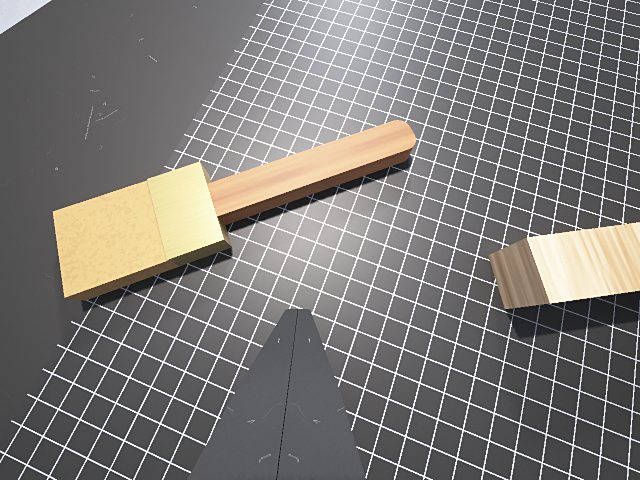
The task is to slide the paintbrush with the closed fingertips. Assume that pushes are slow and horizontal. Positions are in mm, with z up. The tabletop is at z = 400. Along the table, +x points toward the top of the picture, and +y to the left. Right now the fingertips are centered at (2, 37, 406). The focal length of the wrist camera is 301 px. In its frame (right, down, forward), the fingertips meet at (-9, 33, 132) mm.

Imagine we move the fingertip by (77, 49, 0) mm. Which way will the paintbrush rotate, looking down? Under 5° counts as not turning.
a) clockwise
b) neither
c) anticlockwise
c

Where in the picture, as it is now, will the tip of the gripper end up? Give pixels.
(207, 160)

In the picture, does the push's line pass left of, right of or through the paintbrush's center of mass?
Right of it
